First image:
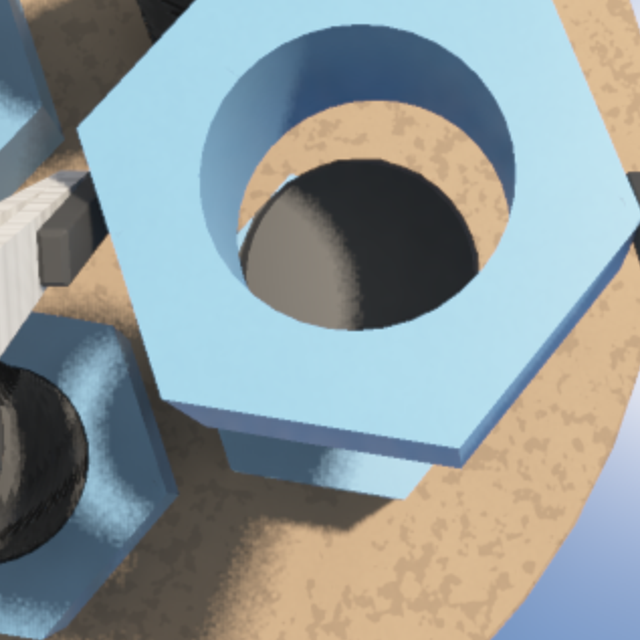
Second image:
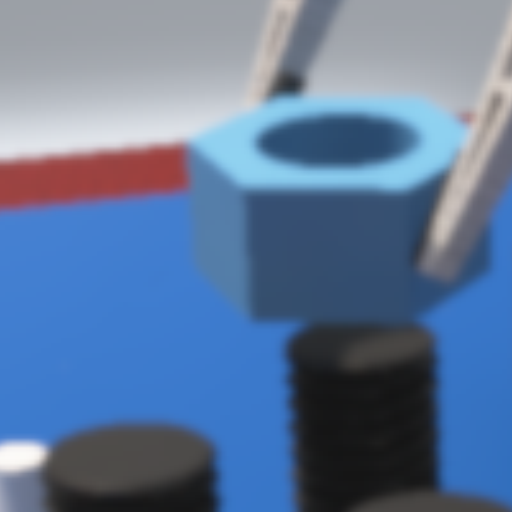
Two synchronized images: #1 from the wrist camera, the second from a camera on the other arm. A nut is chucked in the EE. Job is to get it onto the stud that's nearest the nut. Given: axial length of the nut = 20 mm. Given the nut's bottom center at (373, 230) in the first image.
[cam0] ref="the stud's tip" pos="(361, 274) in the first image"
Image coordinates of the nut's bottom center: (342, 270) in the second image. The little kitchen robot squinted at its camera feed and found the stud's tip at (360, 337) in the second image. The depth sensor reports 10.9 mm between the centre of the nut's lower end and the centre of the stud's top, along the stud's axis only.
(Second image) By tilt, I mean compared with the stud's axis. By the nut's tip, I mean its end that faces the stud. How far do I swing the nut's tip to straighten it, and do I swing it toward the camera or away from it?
6.6°, toward the camera
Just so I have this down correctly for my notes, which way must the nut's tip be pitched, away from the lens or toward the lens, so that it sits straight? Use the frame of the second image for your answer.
Toward
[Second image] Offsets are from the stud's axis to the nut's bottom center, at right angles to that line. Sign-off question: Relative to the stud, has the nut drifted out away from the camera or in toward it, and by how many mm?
In toward the camera, 0.8 mm
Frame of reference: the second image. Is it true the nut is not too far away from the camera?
Yes
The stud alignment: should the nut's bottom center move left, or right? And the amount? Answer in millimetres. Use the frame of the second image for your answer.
2.4 mm right
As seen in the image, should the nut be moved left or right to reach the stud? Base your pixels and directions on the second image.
Right
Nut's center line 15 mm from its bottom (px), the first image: (362, 189)
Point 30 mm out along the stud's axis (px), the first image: (374, 221)
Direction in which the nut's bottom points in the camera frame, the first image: [0.00, 0.31, 0.95]
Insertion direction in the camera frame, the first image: [-0.10, 0.25, 0.96]
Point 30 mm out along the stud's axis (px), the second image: (353, 142)
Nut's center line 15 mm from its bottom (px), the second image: (339, 175)
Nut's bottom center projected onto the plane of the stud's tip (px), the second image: (344, 340)
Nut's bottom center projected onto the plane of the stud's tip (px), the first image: (368, 249)
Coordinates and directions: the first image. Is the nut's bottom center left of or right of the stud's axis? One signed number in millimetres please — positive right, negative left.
0.7
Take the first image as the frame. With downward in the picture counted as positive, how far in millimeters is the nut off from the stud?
-2.4 mm
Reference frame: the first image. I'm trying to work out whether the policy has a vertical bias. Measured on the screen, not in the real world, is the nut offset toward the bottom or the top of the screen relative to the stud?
Top
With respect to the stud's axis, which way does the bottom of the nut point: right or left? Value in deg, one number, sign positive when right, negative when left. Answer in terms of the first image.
5.9
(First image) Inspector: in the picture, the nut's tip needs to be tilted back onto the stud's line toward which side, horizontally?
Left
